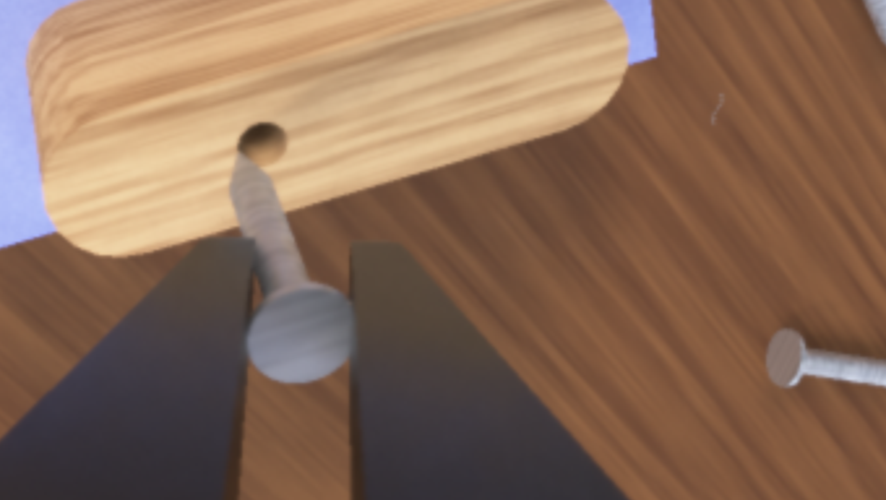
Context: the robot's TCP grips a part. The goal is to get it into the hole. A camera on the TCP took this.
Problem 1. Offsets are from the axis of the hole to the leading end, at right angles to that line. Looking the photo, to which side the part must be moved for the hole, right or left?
Right
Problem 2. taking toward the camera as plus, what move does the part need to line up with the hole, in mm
-0.9 mm
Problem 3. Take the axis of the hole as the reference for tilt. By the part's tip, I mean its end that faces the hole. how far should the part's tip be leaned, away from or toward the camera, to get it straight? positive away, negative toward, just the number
-2°
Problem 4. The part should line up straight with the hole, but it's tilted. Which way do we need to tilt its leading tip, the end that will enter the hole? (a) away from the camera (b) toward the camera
b
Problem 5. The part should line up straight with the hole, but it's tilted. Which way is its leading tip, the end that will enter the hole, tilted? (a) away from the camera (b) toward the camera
a
